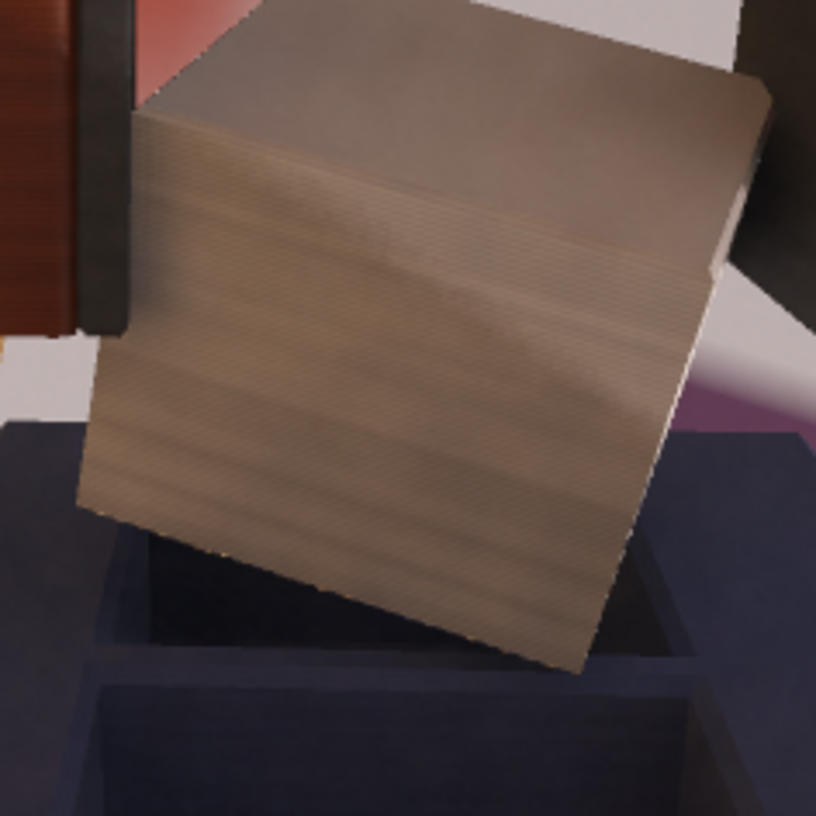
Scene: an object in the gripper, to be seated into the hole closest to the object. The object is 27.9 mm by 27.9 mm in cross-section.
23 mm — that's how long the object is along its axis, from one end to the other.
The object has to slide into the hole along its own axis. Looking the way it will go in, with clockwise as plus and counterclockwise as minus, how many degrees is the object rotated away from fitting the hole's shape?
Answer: +16°
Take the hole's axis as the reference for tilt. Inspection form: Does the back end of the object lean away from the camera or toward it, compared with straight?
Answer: The back end leans 12° toward the camera.
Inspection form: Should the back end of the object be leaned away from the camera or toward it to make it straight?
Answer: The back end should be leaned 12° away from the camera.
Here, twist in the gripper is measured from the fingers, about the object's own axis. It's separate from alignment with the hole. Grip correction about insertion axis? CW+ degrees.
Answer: -21°
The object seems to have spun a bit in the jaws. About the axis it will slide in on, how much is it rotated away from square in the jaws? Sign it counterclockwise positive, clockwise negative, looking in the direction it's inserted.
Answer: -21°
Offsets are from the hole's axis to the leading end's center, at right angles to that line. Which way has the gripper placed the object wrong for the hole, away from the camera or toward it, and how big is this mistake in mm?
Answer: Toward the camera, 3.4 mm.
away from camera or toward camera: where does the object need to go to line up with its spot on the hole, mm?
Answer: away from camera, 3.4 mm
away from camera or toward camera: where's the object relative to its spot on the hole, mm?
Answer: toward camera, 3.4 mm
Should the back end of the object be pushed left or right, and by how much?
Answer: Left, 10°
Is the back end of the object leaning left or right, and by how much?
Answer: Right, 10°
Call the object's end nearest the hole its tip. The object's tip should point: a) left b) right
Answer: b
